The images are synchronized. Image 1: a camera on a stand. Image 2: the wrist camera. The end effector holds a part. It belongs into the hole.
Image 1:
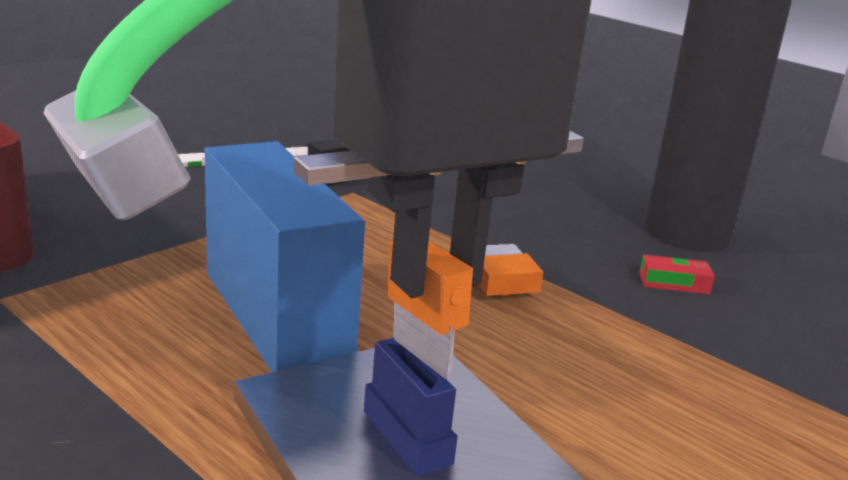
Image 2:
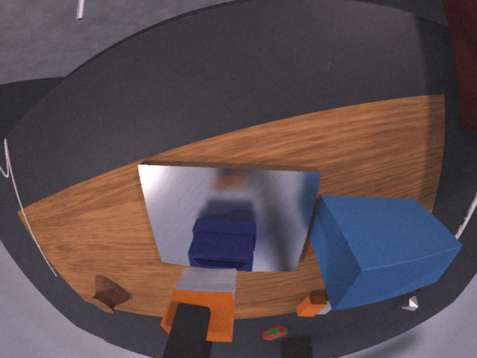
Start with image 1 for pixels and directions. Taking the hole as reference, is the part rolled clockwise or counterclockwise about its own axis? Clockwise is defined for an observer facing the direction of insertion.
counterclockwise
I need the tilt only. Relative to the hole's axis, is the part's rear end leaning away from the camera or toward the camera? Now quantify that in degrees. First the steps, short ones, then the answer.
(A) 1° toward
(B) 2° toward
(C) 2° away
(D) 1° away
Leading end at (424, 356)
30 mm back along its center line: (428, 289)
If it were straight, that would be at (431, 288)
The difference has a component of 1.2 px toward the camera
At about 1.26 px/mm, that's 1.2 / 1.26 = 1.0 mm
Its rear end leans asin(1.0 / 30) = 2° that way, so its leading end points away from the camera
Answer: B
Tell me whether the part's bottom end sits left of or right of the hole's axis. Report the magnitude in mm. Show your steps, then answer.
Leading end at (424, 356), hole at (414, 363)
Gap along the axis ≈ 6.7 mm
Pushed straight in, it lands at (423, 370)
Its miss has a component of 9.6 px right
Scale that way ≈ 2.52 px/mm
Offset = 9.6 / 2.52 = 3.8 mm
Answer: right, 3.8 mm
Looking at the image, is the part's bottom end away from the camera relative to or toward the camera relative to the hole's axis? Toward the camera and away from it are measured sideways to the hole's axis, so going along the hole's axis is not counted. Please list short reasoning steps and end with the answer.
Image 1: leading end at (424, 356), hole at (414, 363)
Image 2: leading end at (210, 271), hole at (220, 263)
Let g be the gap along the axis, d the offset away from image 1's camera, and s the offset to the right in image 1
s ≈ 3.8 mm
In image 1 it looks 3.4 mm out along the axis: 0.84 g + 0.55 d = 3.4
In image 2 it looks -5.3 mm across the axis (right is positive): 0.9 d - 0.43 s = -5.3
Solving: g = 6.7 mm, d = -4.1 mm
Answer: toward
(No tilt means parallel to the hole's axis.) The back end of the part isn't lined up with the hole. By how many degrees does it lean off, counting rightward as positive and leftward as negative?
-2°
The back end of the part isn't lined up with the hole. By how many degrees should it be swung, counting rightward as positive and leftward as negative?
+2°
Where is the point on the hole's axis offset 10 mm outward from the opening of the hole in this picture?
(416, 342)
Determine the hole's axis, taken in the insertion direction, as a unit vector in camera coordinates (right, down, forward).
[-0.09, 0.90, 0.42]
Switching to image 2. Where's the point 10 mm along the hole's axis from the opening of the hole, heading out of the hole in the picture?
(218, 275)
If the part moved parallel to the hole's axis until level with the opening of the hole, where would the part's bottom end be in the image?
(211, 263)
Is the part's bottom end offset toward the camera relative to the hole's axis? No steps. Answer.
no
